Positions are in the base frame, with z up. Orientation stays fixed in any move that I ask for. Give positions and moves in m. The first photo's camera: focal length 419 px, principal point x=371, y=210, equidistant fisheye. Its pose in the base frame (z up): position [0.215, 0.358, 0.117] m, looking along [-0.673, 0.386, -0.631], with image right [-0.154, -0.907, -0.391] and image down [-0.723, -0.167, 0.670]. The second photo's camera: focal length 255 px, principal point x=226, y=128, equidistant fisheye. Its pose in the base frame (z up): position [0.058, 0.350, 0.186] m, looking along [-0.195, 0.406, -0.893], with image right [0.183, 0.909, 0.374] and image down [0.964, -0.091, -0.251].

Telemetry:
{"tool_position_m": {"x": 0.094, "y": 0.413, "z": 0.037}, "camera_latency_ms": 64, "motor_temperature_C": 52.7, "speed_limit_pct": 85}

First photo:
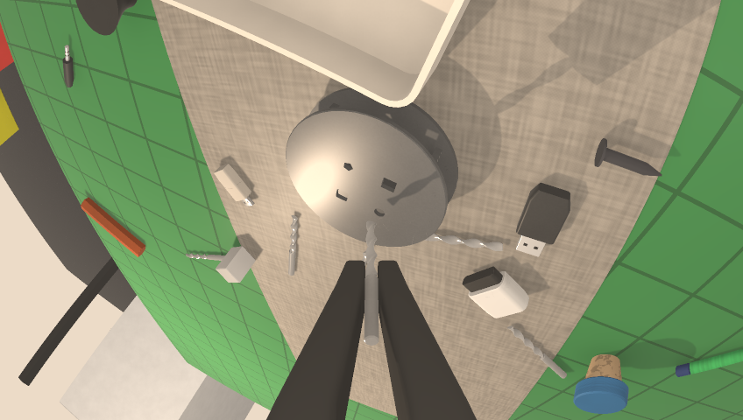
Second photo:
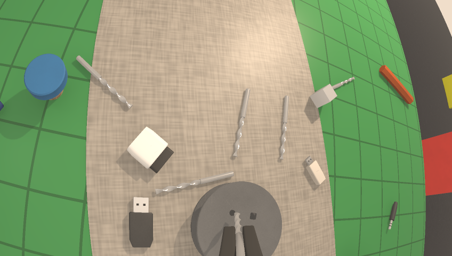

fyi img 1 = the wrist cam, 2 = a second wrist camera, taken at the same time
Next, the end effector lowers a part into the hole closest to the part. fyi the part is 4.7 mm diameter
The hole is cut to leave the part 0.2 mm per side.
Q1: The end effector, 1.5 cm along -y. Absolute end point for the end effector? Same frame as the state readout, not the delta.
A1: {"x": 0.094, "y": 0.398, "z": 0.037}

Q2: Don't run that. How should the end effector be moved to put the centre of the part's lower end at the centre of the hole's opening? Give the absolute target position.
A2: {"x": 0.094, "y": 0.412, "z": 0.029}
